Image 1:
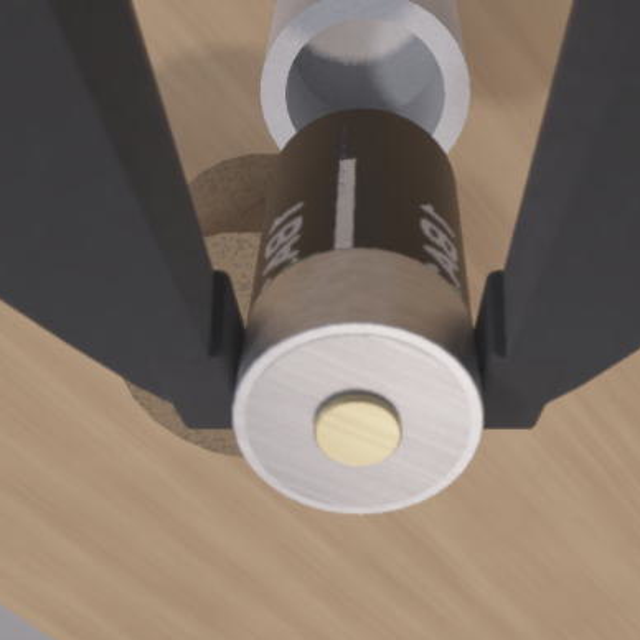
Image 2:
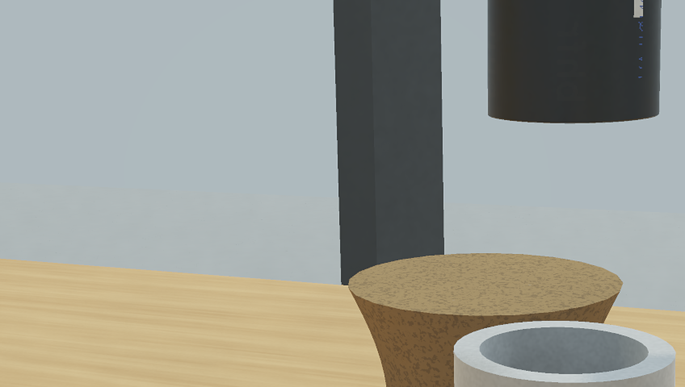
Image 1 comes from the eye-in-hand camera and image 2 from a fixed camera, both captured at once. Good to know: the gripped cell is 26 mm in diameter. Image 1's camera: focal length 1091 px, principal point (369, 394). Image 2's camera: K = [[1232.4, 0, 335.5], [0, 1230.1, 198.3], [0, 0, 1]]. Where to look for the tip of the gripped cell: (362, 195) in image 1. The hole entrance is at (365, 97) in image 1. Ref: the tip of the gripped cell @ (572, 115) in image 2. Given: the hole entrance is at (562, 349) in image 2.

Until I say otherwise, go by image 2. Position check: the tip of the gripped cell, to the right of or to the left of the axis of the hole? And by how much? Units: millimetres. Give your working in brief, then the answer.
Tip at (572, 115), hole at (562, 349)
Gap along the axis ≈ 37.8 mm
Pushed straight in, it lands at (571, 351)
Its miss has a component of 8.9 px right
Scale that way ≈ 6.36 px/mm
Offset = 8.9 / 6.36 = 1.4 mm
Final answer: 1.4 mm right

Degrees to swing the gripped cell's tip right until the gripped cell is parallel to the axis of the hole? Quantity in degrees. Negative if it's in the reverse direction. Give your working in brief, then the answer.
Tip at (572, 115)
10 mm back along its center line: (572, 50)
If it were straight, that would be at (572, 50)
The difference has a component of 0.4 px right
At about 6.65 px/mm, that's 0.4 / 6.65 = 0.1 mm
Its tail end leans asin(0.1 / 10) = 1° that way, so its tip points left
Final answer: +1

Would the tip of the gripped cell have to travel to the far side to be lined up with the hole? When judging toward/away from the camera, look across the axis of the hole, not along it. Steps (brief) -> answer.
Image 2: tip at (572, 115), hole at (562, 349)
Image 1: tip at (362, 195), hole at (365, 97)
Let g be the gap along the axis, d the offset away from image 2's camera, and s the offset to the right in image 2
s ≈ 1.4 mm
In image 2 it looks 35.8 mm out along the axis: 0.96 g + 0.28 d = 35.8
In image 1 it looks 13.1 mm out along the axis: 0.4 g + 0.73 d - 0.56 s = 13.1
Solving: g = 37.8 mm, d = -1.7 mm
Final answer: yes

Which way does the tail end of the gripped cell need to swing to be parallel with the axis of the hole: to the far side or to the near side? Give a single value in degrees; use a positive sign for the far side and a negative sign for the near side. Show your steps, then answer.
If it were straight, the gripped cell would be seen about 84° from end-on
It's seen about 85° from end-on
Its tail end leans 85 - 84 = 1° to the far side, so its tip points to the near side
Final answer: -1
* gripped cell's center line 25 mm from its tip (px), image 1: (360, 293)
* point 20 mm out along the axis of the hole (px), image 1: (364, 151)
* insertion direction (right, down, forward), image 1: [0.00, -0.63, 0.78]
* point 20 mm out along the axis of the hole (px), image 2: (563, 226)
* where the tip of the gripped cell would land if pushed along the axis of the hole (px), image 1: (364, 85)
